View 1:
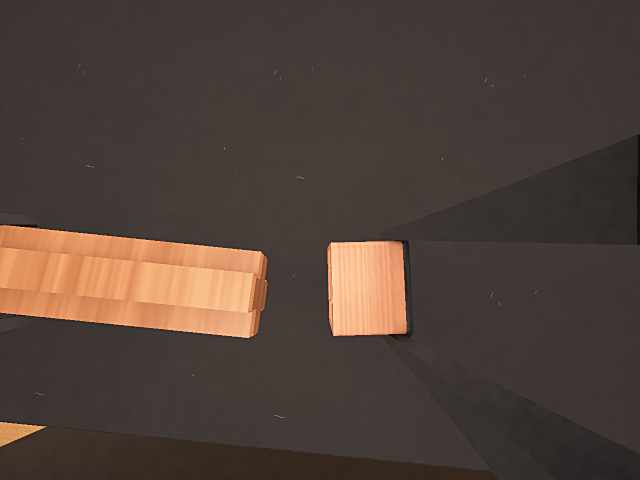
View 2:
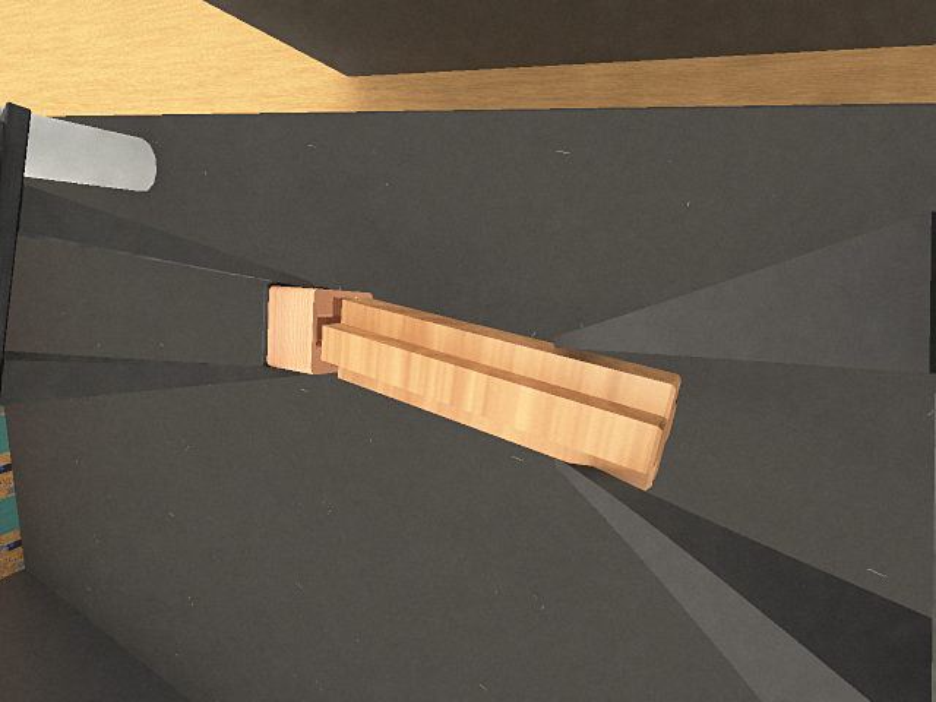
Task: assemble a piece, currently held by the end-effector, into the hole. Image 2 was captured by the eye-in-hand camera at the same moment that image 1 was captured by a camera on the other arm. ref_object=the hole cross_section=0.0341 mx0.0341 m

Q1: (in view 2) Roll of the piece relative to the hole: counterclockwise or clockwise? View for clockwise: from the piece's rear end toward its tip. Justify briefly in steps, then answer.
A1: Across its tip, its midline runs from (348, 371) to (352, 300)
Matched to the hole, that would run from (345, 371) to (355, 300)
So it's rolled about 6° counterclockwise
=> counterclockwise

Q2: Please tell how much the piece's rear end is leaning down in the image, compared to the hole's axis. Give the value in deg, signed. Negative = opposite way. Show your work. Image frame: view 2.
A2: Tip at (350, 336)
50 mm back along its center line: (447, 366)
If it were straight, that would be at (449, 349)
The difference has a component of 16.8 px down in the image
At about 2.66 px/mm, that's 16.8 / 2.66 = 6.3 mm
Its rear end leans asin(6.3 / 50) = 7° that way, so its tip points up in the image
=> 7

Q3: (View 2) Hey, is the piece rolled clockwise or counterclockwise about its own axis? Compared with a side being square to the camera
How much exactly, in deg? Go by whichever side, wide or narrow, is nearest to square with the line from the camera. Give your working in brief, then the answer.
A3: Across its tip, its midline runs from (348, 371) to (352, 300)
Square to the camera, that would run from (339, 371) to (361, 302)
So it's rolled about 20° counterclockwise
=> 20° counterclockwise

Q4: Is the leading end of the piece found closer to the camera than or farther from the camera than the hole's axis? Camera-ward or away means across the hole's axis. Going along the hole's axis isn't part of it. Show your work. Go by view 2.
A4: View 2: tip at (350, 336), hole at (343, 331)
View 1: tip at (260, 294), hole at (330, 286)
Let g be the gap along the axis, d the offset away from view 2's camera, and s the offset downward in view 2
s ≈ 2.0 mm
In view 2 it looks 2.9 mm out along the axis: 0.72 g + 0.7 d = 2.9
In view 1 it looks 28.7 mm out along the axis: 1.0 g + 0.05 d - 0.01 s = 28.7
Solving: g = 30.1 mm, d = -26.8 mm
=> closer

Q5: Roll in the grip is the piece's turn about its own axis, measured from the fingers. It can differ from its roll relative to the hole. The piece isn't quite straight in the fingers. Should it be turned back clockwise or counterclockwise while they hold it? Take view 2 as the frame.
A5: It should be turned back clockwise, 7 degrees.

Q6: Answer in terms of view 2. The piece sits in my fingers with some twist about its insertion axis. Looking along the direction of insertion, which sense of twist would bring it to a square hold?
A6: Clockwise
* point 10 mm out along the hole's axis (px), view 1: (310, 287)
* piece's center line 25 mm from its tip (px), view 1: (200, 288)
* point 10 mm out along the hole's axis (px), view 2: (358, 333)
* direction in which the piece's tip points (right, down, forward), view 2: [-0.85, -0.24, 0.47]
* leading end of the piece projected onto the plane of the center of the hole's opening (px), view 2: (301, 330)
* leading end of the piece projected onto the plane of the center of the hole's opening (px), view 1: (333, 292)

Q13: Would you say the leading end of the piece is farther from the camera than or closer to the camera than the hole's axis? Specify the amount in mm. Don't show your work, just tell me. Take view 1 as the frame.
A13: 26.7 mm closer
